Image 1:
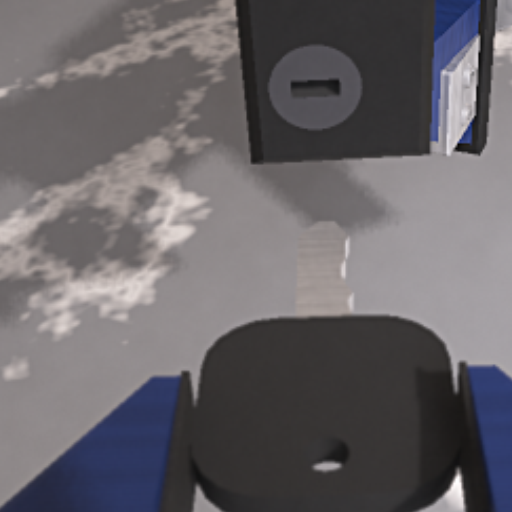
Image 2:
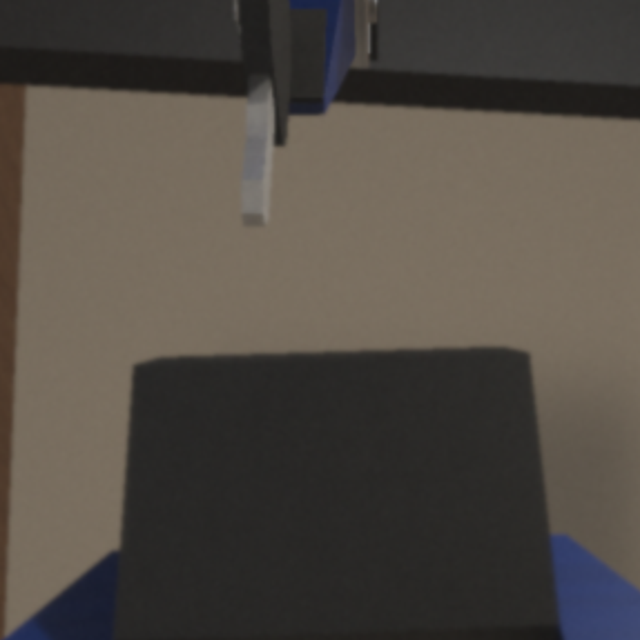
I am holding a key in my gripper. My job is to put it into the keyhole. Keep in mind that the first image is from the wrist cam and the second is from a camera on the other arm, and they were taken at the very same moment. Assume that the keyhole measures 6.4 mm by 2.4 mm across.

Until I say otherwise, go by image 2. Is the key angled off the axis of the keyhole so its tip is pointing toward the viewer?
Yes

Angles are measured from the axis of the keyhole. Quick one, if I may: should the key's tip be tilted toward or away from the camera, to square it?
Away

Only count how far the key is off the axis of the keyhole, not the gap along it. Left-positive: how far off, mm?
4.8 mm

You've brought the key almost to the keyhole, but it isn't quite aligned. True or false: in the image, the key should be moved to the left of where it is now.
False

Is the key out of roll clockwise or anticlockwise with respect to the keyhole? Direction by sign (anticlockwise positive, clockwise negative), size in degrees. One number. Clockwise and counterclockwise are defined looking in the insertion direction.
0

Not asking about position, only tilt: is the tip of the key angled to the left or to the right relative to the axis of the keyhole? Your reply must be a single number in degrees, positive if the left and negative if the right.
2

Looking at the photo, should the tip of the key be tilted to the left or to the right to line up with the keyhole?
To the right.

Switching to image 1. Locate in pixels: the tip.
(326, 229)

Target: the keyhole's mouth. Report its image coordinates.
(315, 88)

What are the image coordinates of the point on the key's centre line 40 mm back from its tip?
(327, 490)

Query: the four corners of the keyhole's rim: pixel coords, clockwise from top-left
(290, 81), (339, 78), (340, 95), (291, 98)

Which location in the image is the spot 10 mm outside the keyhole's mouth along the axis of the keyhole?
(318, 126)

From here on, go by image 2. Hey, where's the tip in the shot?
(253, 219)

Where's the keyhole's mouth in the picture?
(301, 433)

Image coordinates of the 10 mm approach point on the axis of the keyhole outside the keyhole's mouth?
(300, 342)

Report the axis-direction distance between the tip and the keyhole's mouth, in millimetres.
25.1 mm

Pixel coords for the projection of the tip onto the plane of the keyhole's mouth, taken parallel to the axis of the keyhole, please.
(249, 435)

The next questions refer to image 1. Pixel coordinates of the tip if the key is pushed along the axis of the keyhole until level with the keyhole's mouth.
(316, 120)

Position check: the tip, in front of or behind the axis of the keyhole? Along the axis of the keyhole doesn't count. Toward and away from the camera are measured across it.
Behind

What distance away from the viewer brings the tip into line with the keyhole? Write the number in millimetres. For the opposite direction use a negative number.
-4.8

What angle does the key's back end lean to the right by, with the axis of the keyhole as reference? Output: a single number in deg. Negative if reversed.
-3

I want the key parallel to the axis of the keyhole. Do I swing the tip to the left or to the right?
Left

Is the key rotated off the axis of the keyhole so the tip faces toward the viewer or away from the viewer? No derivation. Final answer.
Away

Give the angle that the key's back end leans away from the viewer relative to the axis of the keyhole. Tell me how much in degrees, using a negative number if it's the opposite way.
-2
